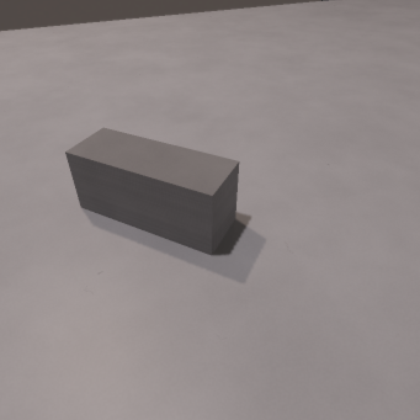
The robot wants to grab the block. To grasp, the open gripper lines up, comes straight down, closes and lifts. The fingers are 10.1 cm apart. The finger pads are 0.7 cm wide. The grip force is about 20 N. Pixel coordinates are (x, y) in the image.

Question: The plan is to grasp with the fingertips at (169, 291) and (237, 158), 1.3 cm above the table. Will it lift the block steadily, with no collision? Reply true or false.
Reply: true
